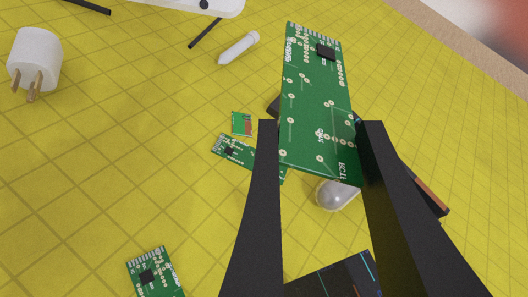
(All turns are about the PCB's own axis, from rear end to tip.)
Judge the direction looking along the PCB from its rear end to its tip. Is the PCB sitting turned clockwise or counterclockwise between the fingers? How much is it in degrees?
20° clockwise

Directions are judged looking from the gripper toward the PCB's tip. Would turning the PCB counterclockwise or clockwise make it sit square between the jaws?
Counterclockwise

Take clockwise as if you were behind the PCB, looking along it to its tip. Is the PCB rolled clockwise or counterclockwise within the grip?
Clockwise

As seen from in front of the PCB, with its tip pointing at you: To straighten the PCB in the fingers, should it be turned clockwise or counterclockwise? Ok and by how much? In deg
20° clockwise
